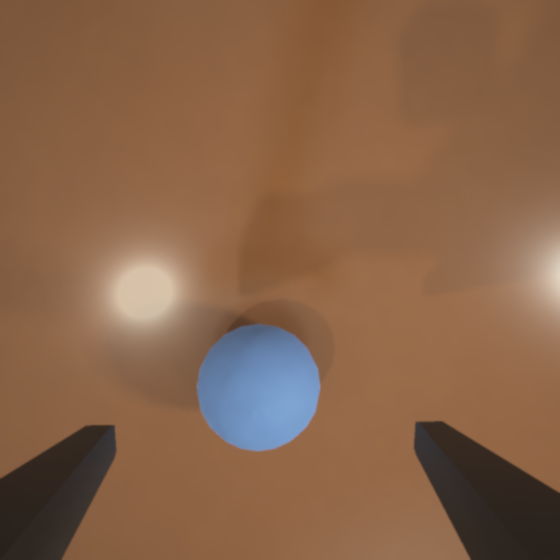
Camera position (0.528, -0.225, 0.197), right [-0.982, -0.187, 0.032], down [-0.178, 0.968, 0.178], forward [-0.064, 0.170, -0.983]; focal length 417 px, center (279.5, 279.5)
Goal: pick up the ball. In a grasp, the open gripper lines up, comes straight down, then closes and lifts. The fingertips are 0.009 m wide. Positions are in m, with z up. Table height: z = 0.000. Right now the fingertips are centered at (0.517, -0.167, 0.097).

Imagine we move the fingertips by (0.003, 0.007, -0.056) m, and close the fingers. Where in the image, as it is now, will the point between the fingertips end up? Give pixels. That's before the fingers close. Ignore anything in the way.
(254, 374)

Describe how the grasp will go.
It slips out of the fingers as they lift.
